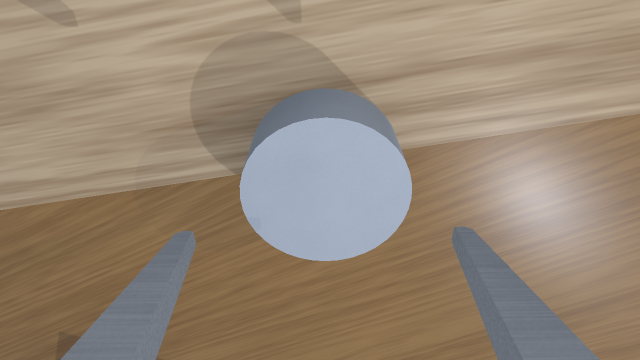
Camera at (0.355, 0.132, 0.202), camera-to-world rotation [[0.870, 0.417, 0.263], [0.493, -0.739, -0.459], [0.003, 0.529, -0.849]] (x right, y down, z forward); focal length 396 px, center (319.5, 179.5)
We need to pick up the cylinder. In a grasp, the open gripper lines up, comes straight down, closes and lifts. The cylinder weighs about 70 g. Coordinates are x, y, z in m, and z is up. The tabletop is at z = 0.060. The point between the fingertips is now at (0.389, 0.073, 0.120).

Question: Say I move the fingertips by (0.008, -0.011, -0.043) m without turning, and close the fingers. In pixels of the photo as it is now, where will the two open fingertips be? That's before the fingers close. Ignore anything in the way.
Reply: (233, 191) and (416, 188)

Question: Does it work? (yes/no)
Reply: yes
